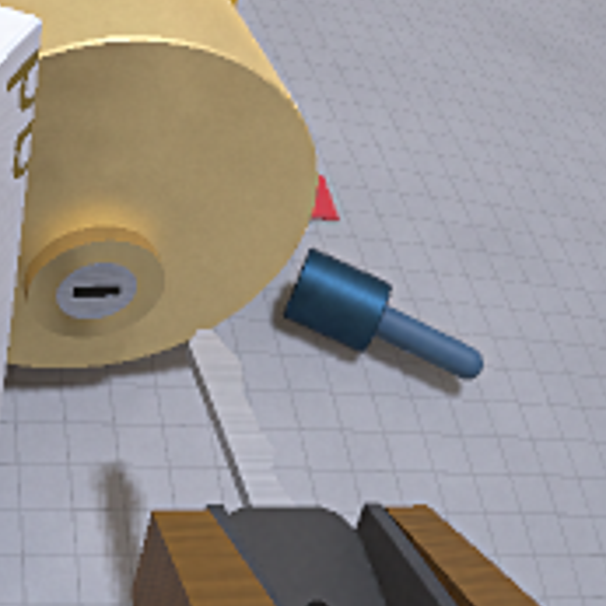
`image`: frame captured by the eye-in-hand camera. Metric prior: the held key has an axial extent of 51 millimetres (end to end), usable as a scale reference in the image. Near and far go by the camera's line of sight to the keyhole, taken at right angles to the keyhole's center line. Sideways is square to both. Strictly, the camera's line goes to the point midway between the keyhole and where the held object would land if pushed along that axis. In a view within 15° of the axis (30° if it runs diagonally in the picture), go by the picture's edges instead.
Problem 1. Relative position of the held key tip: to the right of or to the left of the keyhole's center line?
right
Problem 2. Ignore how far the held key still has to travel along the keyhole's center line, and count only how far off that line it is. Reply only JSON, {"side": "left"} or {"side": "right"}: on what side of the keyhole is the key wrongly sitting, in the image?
{"side": "right"}
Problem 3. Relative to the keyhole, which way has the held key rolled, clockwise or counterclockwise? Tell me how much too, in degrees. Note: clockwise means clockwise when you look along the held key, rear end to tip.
Hard to tell from this view: probably between 28° clockwise and 0°. A closer look or another angle would help.
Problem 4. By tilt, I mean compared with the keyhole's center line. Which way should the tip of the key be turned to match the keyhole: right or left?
Right
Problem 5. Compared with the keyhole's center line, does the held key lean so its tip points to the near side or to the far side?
far side
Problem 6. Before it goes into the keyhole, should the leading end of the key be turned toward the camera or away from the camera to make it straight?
toward
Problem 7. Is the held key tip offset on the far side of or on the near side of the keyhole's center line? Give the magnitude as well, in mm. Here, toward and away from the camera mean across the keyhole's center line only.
6 mm to the near side
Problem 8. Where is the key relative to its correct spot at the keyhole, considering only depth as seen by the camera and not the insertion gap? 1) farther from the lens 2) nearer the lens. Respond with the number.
2
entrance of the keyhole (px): (96, 291)
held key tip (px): (203, 334)
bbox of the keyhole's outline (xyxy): [71, 284, 121, 298]
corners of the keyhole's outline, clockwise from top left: (74, 286), (121, 284), (119, 296), (71, 298)
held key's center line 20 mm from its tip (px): (247, 440)
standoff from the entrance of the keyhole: 19 mm
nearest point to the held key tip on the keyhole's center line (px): (123, 384)
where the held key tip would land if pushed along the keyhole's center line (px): (169, 241)
